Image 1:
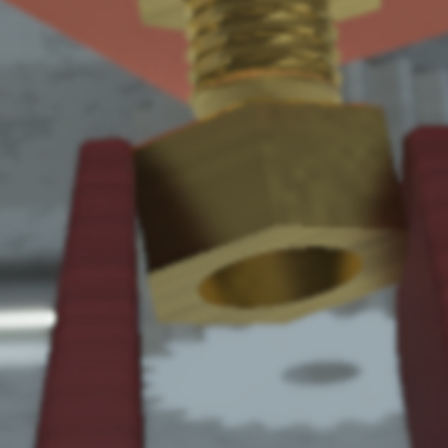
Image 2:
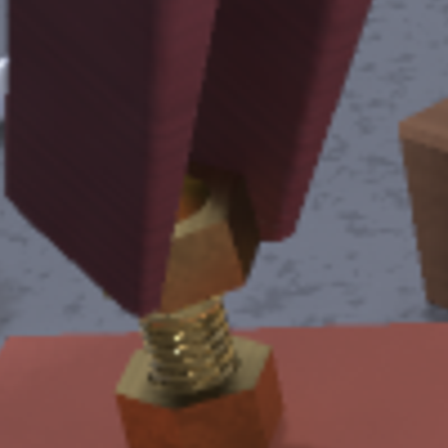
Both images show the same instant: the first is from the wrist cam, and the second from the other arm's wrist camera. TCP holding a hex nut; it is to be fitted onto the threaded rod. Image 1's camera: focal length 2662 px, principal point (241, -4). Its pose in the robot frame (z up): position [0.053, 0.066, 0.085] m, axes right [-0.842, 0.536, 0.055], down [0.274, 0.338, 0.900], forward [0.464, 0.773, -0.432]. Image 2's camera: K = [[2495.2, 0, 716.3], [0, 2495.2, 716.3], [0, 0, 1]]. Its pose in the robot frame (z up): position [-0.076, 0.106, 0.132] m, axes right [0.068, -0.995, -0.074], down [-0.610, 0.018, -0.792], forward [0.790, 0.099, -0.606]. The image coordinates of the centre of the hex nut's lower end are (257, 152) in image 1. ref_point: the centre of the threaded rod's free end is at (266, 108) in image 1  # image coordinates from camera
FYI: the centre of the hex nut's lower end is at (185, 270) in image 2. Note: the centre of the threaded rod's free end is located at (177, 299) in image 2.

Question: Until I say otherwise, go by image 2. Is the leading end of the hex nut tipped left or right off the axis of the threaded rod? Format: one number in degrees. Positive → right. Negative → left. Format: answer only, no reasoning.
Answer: +5

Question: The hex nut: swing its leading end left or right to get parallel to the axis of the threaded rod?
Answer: left

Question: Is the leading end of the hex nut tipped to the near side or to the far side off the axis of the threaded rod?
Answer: far side

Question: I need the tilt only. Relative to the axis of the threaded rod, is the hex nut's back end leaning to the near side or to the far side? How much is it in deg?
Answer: near side, 4°

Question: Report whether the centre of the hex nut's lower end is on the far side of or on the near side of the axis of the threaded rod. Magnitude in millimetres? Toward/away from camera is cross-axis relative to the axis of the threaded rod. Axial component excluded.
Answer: near side, 0.4 mm

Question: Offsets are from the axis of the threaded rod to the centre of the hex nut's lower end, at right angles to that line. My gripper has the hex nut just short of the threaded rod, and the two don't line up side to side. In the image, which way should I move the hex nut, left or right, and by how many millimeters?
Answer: Left, 1.2 mm

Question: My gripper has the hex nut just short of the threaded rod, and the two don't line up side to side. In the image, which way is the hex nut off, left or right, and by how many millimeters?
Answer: Right, 1.2 mm
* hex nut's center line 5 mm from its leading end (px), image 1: (274, 244)
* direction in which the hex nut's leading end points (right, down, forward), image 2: [0.14, 0.73, 0.67]
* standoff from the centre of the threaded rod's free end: 2.8 mm
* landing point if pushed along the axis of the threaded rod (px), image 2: (191, 298)
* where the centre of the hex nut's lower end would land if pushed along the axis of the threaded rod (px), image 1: (254, 101)

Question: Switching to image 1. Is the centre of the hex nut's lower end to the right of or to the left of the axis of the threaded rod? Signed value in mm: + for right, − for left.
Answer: -0.6

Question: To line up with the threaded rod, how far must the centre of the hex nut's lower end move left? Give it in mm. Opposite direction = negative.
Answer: -0.6
